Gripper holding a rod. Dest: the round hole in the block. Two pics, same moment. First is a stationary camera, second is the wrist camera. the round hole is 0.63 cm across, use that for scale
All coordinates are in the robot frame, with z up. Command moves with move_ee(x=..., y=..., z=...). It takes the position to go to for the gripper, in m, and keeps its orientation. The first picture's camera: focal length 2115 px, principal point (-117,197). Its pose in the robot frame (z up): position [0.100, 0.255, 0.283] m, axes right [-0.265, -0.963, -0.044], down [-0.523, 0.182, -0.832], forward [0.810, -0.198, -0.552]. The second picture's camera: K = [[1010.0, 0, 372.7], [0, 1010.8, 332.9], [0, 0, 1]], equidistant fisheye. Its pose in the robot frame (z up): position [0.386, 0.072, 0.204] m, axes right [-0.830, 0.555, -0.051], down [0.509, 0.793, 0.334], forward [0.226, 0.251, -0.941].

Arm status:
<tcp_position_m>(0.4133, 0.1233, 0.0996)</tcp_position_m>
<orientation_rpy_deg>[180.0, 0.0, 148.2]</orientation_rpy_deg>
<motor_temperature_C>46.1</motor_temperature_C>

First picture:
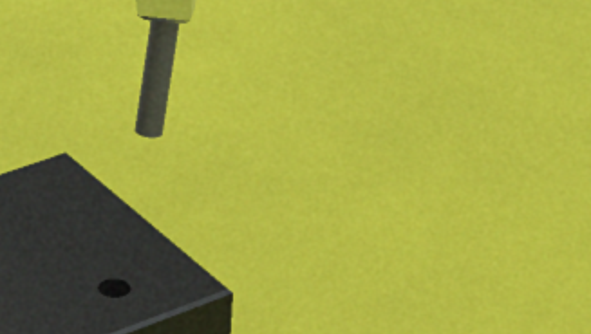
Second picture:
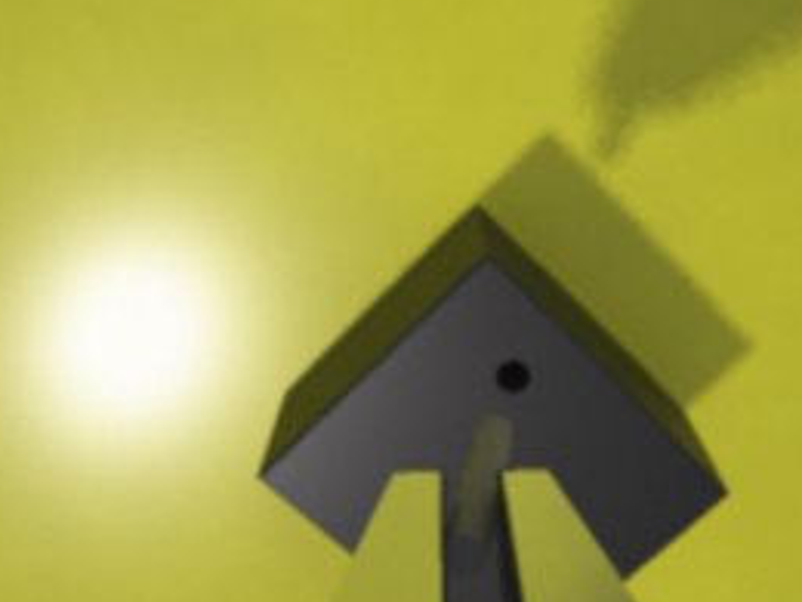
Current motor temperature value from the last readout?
46.1 C
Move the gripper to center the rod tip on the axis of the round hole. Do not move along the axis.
move_ee(x=0.4114, y=0.1302, z=0.0996)
